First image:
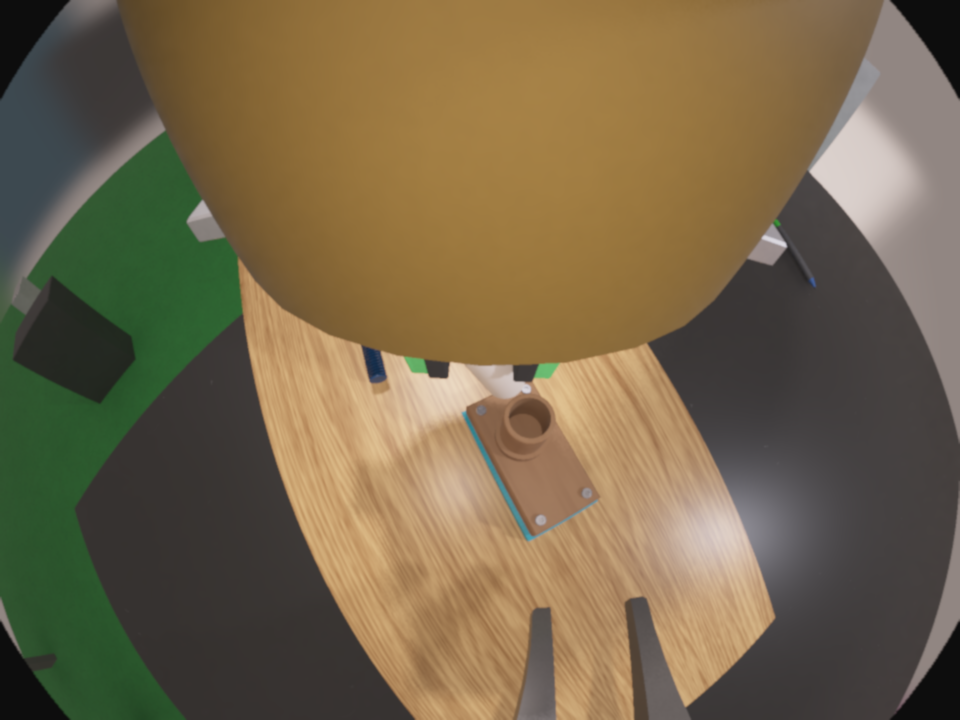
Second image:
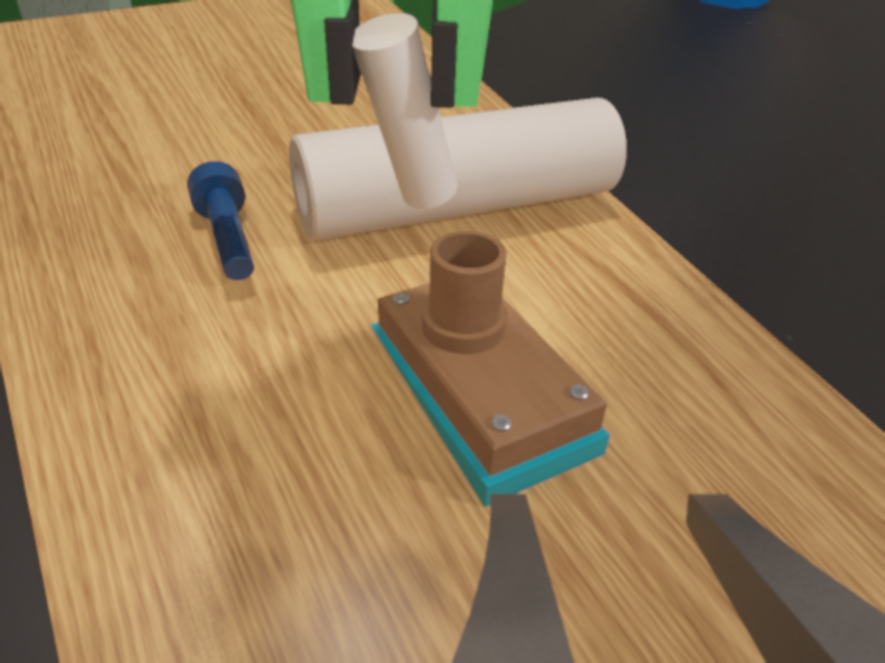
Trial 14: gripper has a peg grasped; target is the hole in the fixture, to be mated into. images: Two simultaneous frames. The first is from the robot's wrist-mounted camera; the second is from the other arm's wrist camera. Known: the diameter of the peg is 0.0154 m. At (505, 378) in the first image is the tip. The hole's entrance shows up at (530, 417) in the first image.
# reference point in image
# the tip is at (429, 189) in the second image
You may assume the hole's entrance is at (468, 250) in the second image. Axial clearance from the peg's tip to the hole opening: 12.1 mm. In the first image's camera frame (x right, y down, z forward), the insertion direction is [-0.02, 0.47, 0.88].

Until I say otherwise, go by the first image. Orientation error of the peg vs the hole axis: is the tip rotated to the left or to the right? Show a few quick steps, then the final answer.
Tip at (505, 378)
10 mm back along its center line: (500, 370)
If it were straight, that would be at (507, 365)
The difference has a component of 5.4 px to the left
At about 2.93 px/mm, that's 5.4 / 2.93 = 1.8 mm
Its tail end leans asin(1.8 / 10) = 10° that way, so its tip points to the right
Answer: right

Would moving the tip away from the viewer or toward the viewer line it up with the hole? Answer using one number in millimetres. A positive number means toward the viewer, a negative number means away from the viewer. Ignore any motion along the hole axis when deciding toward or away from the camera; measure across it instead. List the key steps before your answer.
The first image: tip at (505, 378), hole at (530, 417)
The second image: tip at (429, 189), hole at (468, 250)
Let g be the gap along the axis, d the offset away from the first image's camera, and s the offset to the right in the first image
s ≈ -13.6 mm
In the first image it looks 9.1 mm out along the axis: 0.35 g + 0.93 d + 0.14 s = 9.1
In the second image it looks 15.7 mm out along the axis: 0.84 g + 0.53 d - 0.13 s = 15.7
Solving: g = 12.0 mm, d = 7.3 mm
Answer: 7.3

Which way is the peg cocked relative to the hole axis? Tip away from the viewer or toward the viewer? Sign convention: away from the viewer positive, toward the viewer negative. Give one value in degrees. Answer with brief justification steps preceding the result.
Tip at (505, 378)
10 mm back along its center line: (500, 370)
If it were straight, that would be at (507, 365)
The difference has a component of 6.0 px toward the viewer
At about 2.62 px/mm, that's 6.0 / 2.62 = 2.3 mm
Its tail end leans asin(2.3 / 10) = 13° that way, so its tip points away from the viewer
Answer: 13

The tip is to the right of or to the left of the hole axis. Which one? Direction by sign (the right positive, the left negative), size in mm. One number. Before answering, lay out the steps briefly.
Tip at (505, 378), hole at (530, 417)
Gap along the axis ≈ 12.1 mm
Pushed straight in, it lands at (502, 390)
Its miss has a component of 34.5 px to the left
Scale that way ≈ 2.53 px/mm
Offset = 34.5 / 2.53 = 13.6 mm
Answer: -13.6
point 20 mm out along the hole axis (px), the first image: (539, 398)
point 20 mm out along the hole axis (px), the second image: (472, 184)
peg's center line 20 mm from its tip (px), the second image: (411, 127)
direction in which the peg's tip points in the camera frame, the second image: [0.21, 0.63, 0.74]
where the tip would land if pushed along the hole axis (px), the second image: (428, 227)
